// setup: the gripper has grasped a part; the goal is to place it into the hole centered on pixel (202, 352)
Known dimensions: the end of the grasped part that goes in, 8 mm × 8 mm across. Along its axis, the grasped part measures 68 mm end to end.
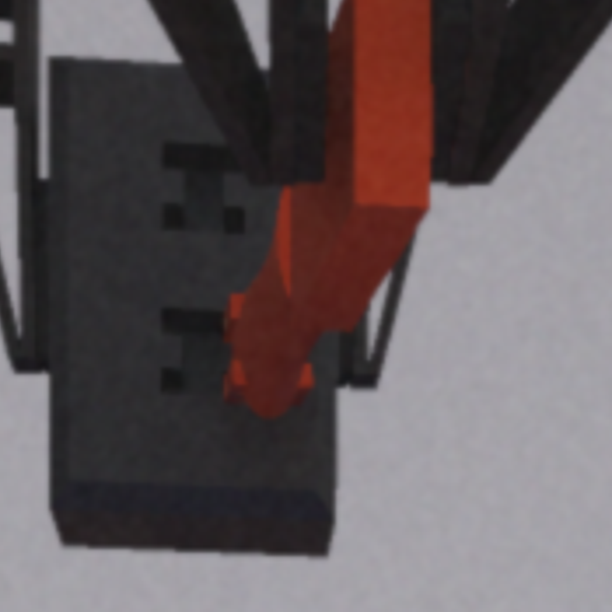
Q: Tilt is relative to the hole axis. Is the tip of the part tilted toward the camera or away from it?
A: away
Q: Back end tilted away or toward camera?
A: toward
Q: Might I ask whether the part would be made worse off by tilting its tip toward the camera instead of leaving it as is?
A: No
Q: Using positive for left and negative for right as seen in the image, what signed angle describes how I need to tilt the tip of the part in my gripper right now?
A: -6.0°
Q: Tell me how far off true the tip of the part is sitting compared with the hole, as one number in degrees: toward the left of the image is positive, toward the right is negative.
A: 6.0°
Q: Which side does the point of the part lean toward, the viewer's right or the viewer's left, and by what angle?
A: The viewer's left, 6.0°
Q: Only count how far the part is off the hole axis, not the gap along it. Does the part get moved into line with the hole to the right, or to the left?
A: left
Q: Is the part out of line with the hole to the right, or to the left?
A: right
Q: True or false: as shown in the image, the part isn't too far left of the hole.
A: True
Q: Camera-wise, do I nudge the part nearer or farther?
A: farther
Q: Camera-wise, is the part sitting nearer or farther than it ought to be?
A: nearer
